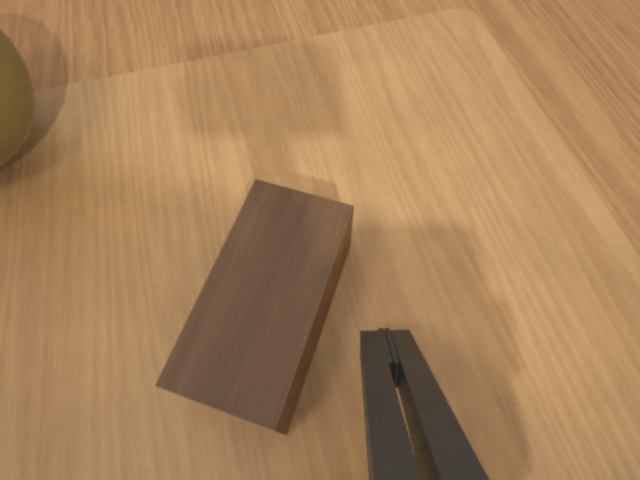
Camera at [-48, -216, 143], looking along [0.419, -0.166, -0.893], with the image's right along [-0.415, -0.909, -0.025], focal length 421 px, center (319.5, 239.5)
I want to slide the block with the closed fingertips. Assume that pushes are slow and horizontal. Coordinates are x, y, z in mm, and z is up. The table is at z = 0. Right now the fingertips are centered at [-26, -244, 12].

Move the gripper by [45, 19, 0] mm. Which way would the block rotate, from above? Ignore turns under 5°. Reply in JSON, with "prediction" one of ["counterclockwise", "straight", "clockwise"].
{"prediction": "counterclockwise"}

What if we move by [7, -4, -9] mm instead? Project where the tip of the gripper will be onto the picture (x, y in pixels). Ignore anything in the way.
[381, 322]

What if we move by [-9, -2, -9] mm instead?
[398, 370]
